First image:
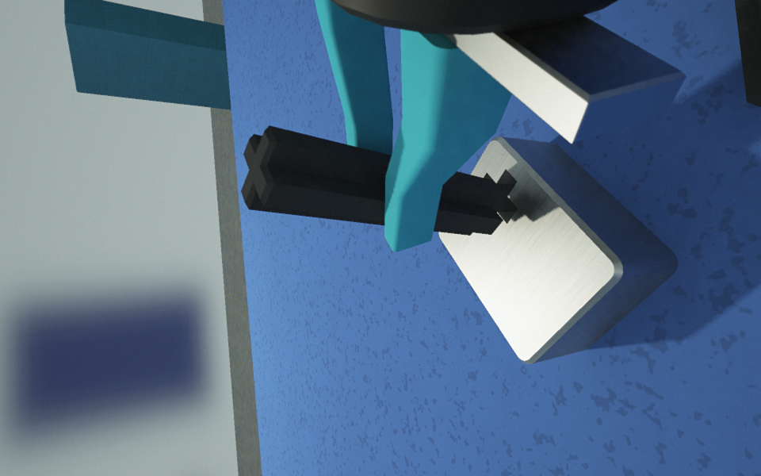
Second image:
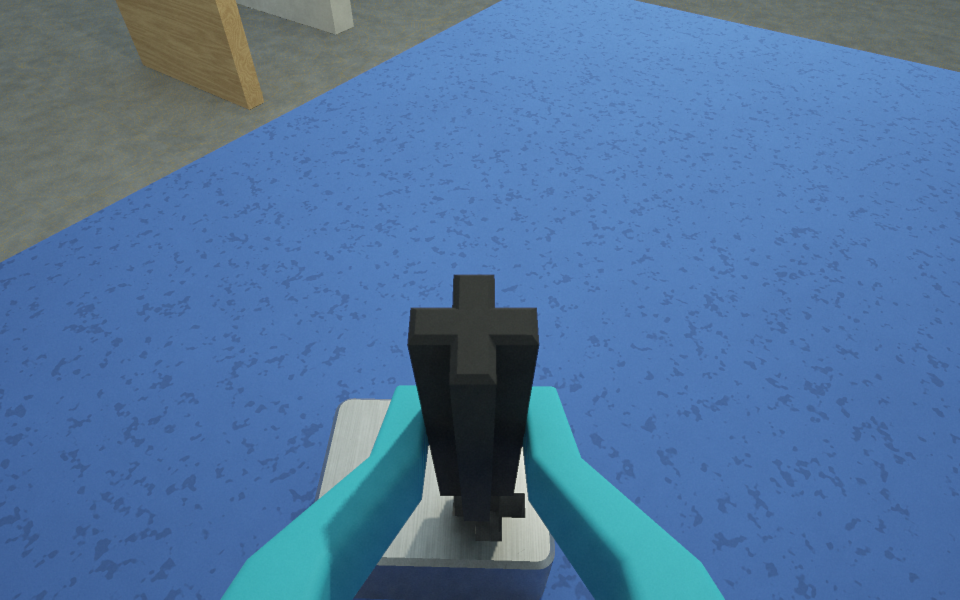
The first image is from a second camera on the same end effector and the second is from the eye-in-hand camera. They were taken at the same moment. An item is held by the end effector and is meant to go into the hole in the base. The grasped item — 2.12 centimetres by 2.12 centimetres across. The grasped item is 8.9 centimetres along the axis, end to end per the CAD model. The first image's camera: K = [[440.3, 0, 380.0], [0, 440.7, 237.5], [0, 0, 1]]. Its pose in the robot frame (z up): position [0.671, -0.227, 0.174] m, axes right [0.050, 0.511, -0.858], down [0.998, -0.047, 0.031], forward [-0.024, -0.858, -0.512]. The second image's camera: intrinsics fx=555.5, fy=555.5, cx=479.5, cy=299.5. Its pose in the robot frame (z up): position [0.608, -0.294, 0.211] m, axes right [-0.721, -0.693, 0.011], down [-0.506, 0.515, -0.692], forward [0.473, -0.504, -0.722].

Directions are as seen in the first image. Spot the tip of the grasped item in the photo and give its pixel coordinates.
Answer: [483, 208]
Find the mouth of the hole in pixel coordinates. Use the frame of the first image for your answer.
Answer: [496, 197]
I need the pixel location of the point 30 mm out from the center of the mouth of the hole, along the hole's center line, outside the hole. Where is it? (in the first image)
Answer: [434, 196]
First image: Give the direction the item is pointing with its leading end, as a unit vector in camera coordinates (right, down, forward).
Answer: [0.79, 0.08, 0.61]
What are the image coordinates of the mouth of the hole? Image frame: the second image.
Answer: [489, 504]
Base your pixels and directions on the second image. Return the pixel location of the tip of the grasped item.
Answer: [477, 484]
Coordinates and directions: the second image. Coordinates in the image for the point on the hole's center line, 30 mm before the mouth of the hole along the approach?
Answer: [491, 455]
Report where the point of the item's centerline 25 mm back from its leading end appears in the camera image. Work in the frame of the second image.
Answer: [476, 455]
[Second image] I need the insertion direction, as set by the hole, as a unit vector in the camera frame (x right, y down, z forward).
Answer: [-0.01, 0.69, 0.72]
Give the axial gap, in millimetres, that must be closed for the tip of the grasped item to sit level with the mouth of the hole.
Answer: 7.8 mm
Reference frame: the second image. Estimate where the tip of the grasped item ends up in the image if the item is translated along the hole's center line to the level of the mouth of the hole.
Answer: [476, 496]
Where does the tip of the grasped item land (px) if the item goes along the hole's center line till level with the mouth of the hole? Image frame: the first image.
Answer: [498, 208]
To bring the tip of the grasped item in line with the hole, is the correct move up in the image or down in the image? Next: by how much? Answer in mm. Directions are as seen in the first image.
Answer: 4.3 mm up
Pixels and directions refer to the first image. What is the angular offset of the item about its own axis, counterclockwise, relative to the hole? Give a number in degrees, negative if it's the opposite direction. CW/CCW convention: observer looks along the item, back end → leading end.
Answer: 1
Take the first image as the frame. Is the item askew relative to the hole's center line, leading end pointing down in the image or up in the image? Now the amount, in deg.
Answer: 7° down
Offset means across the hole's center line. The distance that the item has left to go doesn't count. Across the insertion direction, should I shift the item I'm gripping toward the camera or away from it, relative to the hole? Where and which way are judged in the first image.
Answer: I should shift it away from the camera.
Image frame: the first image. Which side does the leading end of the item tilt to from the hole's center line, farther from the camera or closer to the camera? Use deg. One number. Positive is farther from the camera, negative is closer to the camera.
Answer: 6
